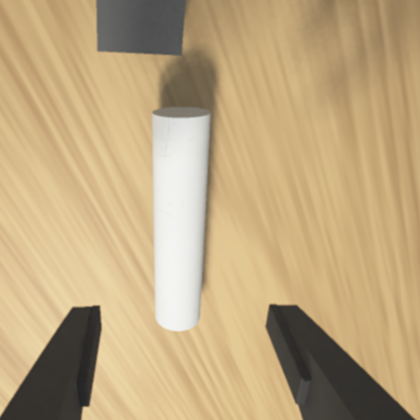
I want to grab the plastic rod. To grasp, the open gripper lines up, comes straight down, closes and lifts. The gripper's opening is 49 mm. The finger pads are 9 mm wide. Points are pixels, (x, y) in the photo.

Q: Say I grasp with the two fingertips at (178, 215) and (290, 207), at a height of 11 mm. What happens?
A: A finger hits the plastic rod on the way in.
